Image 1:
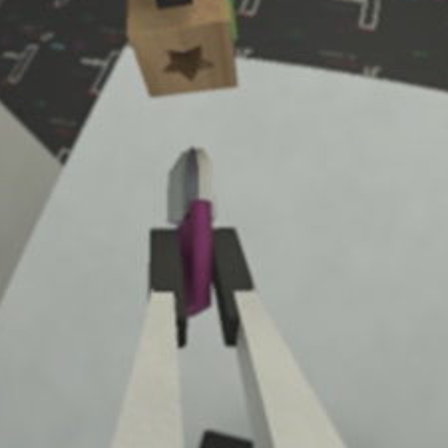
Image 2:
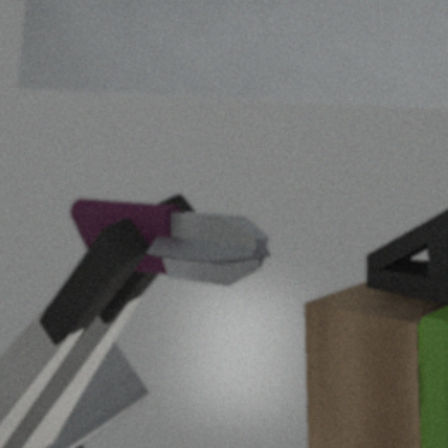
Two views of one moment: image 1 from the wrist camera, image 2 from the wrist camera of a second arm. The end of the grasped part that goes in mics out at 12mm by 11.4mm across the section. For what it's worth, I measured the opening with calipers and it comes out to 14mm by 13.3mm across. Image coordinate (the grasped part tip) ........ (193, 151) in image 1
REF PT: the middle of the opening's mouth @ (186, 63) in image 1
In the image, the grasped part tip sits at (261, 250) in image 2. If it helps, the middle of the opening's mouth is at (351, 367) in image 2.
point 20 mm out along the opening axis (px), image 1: (190, 130)
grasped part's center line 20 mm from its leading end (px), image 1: (193, 224)
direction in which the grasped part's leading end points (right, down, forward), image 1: [0.05, -0.88, 0.47]
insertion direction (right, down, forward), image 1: [0.01, -0.88, 0.47]
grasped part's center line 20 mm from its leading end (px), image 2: (169, 240)
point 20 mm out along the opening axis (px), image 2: (248, 343)
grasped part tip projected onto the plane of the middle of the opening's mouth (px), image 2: (343, 262)
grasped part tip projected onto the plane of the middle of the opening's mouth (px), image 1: (190, 102)
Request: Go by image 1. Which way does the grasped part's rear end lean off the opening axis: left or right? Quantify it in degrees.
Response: left, 2°
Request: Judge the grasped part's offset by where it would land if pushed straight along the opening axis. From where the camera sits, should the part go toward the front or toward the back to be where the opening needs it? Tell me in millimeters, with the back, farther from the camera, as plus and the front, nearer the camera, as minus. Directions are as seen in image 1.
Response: -16.0 mm
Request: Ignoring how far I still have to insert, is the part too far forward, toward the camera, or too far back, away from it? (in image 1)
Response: It's too far back.
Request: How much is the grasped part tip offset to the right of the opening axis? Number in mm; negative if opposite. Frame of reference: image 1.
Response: 0.4
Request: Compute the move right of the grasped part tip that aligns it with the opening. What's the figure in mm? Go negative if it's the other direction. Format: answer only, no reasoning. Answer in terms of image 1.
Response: -0.4
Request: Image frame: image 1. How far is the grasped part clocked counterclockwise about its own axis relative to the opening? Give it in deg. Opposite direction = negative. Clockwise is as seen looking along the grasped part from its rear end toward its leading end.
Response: -28
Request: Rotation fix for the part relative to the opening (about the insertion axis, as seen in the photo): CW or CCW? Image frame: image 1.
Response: CCW
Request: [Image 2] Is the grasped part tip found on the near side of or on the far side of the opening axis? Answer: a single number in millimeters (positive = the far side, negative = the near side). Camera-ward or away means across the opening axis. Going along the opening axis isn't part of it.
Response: -6.2
